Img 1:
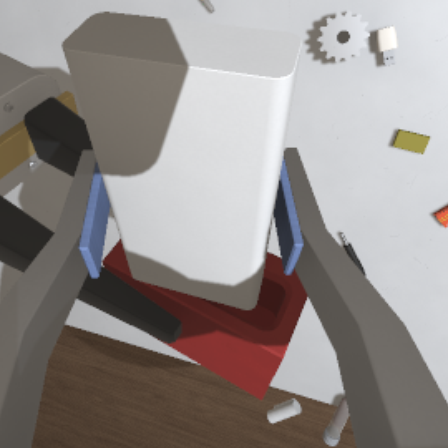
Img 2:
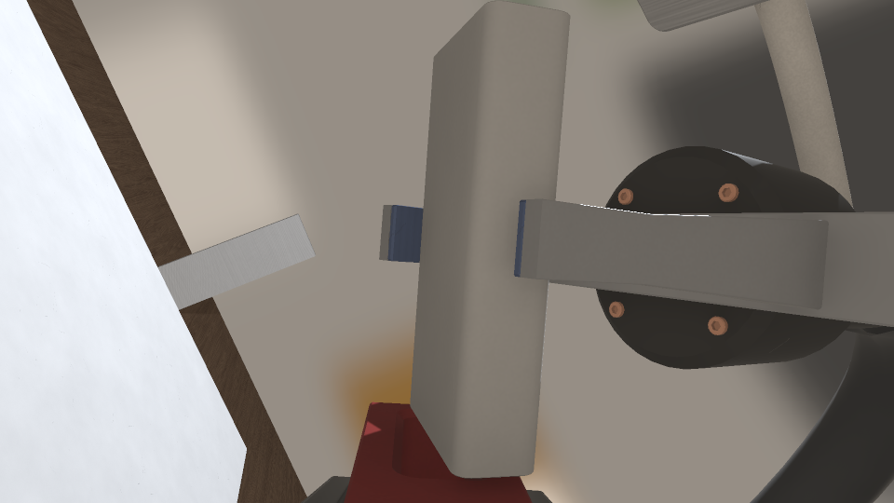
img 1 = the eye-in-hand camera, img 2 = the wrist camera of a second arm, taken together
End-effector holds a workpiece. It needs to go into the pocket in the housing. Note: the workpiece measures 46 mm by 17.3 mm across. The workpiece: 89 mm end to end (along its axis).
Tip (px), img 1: (196, 273)
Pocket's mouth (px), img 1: (221, 277)
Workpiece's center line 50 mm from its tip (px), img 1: (190, 177)
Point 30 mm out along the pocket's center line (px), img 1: (226, 230)
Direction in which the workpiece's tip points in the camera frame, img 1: [0.03, 0.68, 0.73]
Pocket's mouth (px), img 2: (440, 438)
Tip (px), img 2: (463, 433)
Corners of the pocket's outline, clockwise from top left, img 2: (403, 409), (468, 413), (490, 477), (401, 473)
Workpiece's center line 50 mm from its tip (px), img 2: (479, 216)
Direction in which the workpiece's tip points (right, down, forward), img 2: [-0.07, 1.00, 0.06]
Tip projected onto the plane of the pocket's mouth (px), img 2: (462, 449)
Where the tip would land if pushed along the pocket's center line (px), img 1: (196, 278)

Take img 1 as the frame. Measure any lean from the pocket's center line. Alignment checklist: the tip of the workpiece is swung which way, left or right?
right

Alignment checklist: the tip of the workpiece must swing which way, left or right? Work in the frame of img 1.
left

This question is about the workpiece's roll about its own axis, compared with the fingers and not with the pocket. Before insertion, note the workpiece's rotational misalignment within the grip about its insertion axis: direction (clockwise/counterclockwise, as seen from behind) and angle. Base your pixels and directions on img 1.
Clockwise, 19°

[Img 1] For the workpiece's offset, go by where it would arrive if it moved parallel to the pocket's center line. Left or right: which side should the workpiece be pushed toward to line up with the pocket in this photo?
right

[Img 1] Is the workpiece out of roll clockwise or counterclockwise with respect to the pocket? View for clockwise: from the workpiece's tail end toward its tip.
Counterclockwise

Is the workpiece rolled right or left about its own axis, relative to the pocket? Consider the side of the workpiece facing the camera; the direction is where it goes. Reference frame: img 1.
Right

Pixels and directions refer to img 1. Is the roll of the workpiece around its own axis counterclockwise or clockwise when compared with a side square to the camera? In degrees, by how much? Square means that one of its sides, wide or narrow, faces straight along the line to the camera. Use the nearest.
Clockwise, 21°

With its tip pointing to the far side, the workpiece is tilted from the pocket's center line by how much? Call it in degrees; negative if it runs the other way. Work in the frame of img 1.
-1

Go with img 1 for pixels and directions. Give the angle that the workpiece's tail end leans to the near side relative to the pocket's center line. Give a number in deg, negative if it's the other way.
-1

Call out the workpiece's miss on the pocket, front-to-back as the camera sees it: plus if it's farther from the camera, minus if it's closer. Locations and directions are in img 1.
-1.2 mm

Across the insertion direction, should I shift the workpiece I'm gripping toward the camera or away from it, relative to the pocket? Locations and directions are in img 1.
I should shift it away from the camera.
